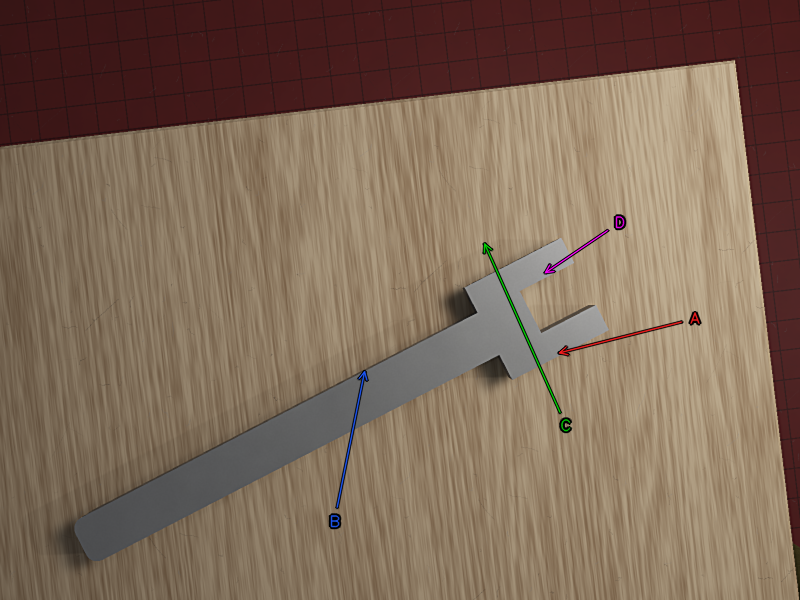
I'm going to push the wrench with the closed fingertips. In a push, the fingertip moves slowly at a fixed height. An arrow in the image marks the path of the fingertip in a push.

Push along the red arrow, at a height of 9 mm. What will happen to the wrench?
It slides along with almost no turn.
